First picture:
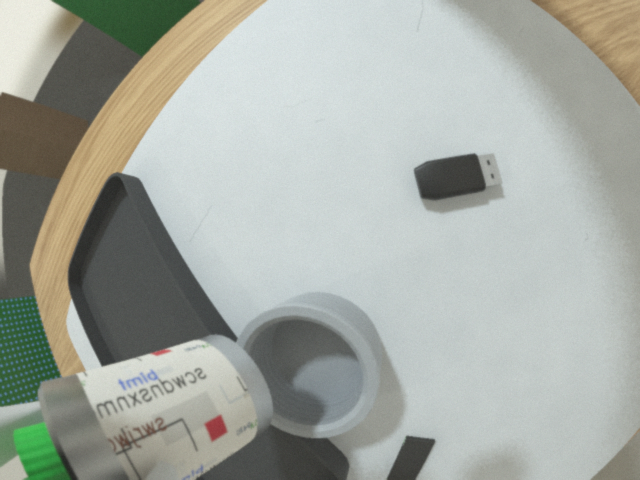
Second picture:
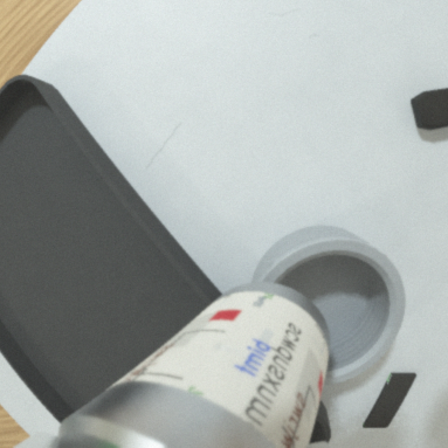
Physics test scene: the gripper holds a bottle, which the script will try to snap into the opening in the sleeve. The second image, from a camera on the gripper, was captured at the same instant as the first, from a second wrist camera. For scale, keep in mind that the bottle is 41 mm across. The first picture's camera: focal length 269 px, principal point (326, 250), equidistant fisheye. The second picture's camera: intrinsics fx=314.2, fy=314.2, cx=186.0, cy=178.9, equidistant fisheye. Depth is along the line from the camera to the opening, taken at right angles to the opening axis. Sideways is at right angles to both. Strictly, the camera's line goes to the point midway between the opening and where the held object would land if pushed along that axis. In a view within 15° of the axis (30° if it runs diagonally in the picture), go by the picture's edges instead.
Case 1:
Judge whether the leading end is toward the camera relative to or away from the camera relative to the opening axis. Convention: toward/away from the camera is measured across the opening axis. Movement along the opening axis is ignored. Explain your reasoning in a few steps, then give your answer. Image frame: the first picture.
The first picture: leading end at (234, 384), opening at (300, 379)
The second picture: leading end at (266, 339), opening at (329, 320)
Let g be the gap along the axis, d the offset away from the first picture's camera, and s the offset to the right in the first picture
s ≈ -16.4 mm
In the first picture it looks 16.9 mm out along the axis: 0.55 g + 0.82 d + 0.12 s = 16.9
In the second picture it looks -20.5 mm across the axis (right is positive): -0.93 d + 0.37 s = -20.5
Solving: g = 11.2 mm, d = 15.5 mm
So: Away
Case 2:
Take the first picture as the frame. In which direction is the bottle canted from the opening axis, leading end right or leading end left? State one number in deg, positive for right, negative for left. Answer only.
10
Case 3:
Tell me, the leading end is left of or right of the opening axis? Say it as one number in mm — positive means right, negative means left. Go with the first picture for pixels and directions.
-16.4
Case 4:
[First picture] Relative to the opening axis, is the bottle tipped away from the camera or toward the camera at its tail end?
Away
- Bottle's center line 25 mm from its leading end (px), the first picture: (179, 411)
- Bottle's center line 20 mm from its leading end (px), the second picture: (245, 374)
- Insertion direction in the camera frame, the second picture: [0.23, -0.01, 0.97]
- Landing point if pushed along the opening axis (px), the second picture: (266, 324)
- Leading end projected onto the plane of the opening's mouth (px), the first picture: (247, 373)
